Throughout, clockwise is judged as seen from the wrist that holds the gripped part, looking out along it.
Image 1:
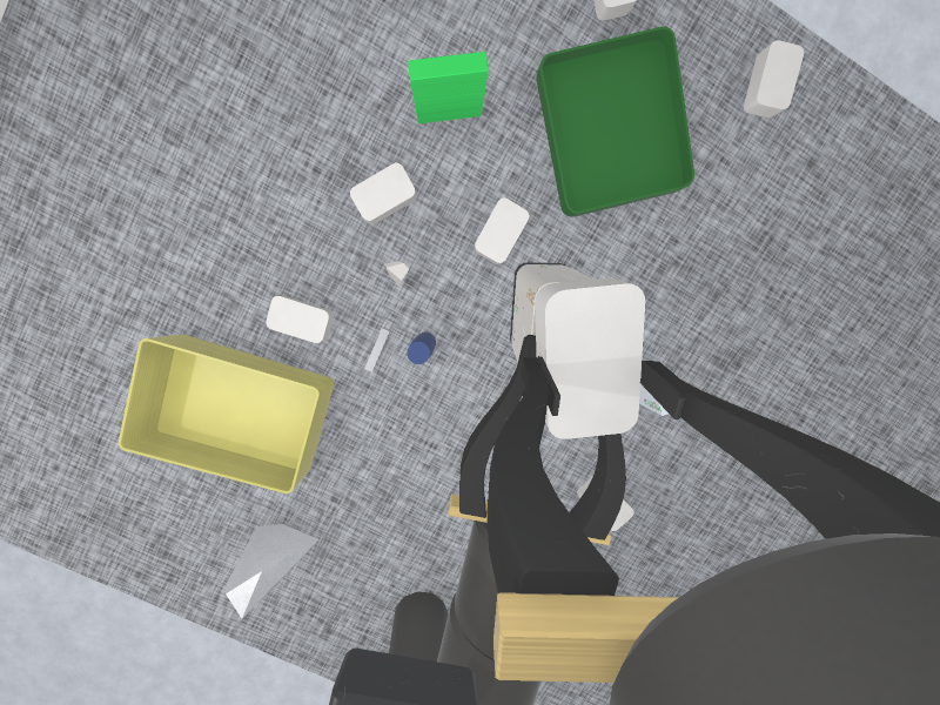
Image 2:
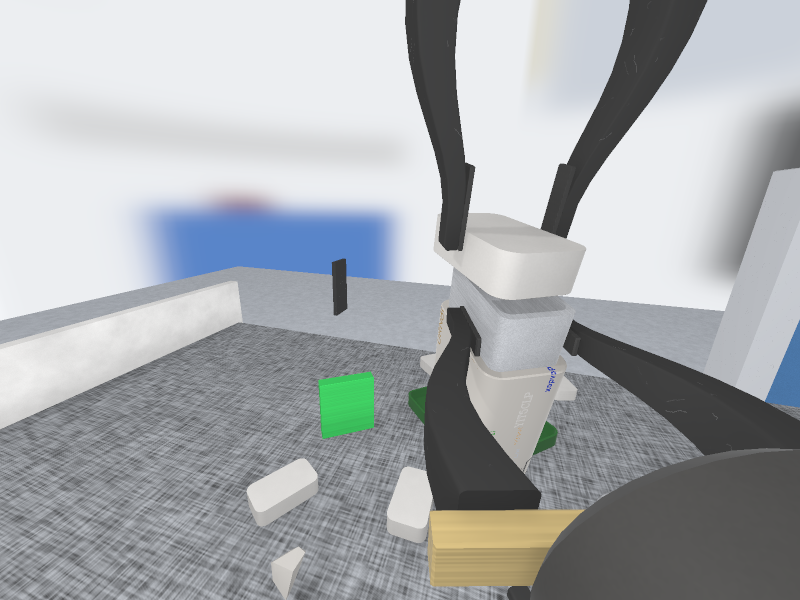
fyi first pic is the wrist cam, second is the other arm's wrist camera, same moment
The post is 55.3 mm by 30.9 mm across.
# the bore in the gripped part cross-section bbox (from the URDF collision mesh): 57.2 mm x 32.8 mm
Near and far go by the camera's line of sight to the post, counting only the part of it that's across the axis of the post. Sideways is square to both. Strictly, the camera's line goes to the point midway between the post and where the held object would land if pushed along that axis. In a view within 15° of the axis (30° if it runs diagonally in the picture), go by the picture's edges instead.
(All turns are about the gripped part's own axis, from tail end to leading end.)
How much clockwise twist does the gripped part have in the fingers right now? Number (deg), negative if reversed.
-7
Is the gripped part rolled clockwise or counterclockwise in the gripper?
Counterclockwise
